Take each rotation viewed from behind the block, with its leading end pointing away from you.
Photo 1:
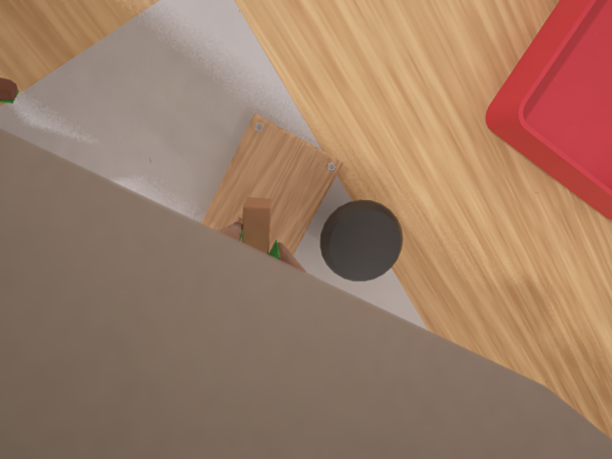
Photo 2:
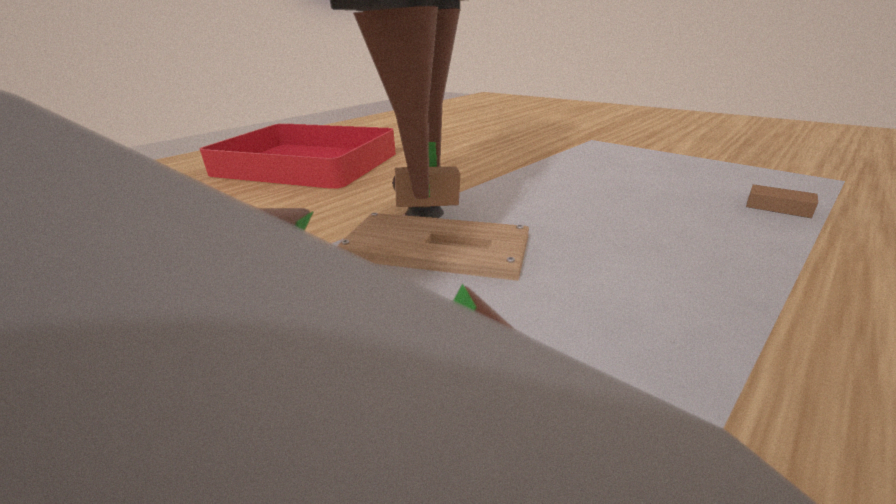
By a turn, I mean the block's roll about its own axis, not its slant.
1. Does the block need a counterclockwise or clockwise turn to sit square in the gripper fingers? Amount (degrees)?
Clockwise, 24 deg
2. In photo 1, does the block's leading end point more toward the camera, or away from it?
Away
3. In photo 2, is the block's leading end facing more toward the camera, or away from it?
Away
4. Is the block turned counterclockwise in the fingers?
Yes
